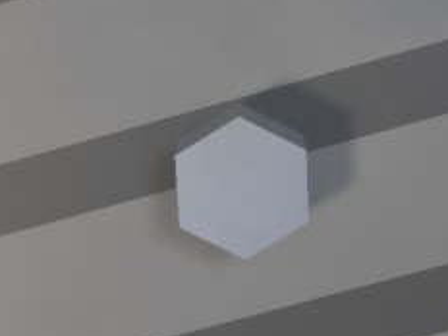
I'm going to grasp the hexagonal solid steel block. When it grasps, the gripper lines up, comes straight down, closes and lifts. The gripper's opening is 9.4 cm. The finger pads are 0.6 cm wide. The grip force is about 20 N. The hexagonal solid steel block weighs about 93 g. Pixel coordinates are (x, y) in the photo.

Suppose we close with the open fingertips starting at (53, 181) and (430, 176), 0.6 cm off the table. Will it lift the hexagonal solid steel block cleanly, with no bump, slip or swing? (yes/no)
yes
